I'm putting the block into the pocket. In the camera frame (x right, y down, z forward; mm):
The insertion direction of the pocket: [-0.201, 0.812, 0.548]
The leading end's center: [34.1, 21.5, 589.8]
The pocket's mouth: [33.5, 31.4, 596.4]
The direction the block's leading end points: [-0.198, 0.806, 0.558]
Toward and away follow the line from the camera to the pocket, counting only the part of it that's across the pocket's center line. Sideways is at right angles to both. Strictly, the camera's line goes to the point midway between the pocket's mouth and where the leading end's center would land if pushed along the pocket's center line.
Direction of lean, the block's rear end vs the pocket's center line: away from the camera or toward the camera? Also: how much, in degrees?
toward, 1°
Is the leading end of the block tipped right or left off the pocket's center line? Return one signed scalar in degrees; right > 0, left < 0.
0
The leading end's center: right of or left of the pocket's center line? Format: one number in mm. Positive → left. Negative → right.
1.8
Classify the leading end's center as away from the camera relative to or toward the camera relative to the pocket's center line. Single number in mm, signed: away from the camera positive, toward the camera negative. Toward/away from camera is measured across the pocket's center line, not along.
-0.4
